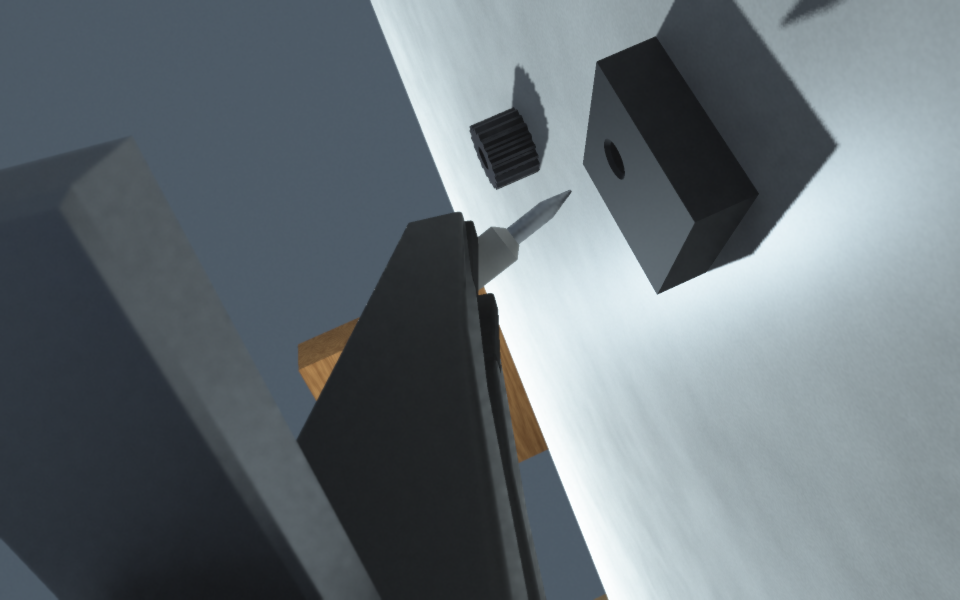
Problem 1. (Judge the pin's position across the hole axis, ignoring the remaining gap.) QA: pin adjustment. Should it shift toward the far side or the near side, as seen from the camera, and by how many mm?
Far side, 1.6 mm

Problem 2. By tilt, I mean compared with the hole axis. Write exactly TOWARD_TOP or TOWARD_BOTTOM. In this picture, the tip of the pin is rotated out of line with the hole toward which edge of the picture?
TOWARD_TOP

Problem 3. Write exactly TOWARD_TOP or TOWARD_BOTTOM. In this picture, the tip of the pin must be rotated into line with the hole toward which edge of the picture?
TOWARD_BOTTOM

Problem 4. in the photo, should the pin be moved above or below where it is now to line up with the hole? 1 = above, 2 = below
1

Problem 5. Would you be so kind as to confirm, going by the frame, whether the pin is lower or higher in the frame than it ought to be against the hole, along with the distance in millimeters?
Lower, 2.2 mm

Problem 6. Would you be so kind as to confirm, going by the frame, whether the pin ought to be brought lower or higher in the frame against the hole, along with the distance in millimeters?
Higher, 2.2 mm

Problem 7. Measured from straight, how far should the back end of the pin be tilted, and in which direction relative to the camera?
7.1°, toward the camera
